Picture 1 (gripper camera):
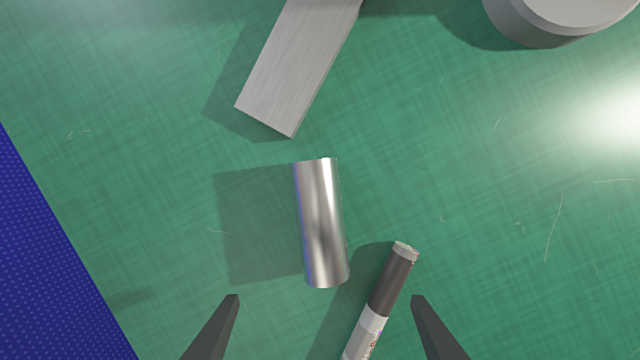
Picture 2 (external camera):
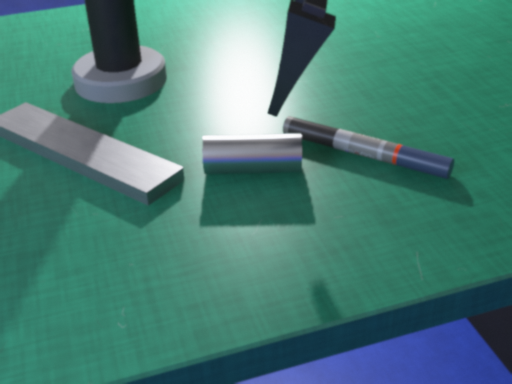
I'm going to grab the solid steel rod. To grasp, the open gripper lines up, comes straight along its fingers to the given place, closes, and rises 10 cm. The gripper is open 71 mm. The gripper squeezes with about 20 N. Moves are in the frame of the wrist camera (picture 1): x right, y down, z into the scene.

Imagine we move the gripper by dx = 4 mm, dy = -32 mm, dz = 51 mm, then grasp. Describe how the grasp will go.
It's held firmly, and lifts cleanly.

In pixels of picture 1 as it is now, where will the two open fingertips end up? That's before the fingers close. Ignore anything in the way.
(272, 207) and (386, 207)

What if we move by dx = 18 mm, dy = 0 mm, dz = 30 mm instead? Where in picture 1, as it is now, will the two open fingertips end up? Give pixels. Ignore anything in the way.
(291, 271) and (424, 271)

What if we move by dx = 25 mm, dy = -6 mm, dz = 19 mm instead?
(301, 268) and (446, 268)

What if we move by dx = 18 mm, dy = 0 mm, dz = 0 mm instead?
(281, 298) and (453, 299)

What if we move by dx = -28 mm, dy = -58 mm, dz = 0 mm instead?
(172, 160) and (343, 159)

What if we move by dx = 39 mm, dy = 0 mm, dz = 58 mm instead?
(327, 255) and (437, 255)

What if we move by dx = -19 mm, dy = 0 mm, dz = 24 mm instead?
(217, 275) and (355, 275)

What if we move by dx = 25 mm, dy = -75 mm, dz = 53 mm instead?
(306, 139) and (418, 138)
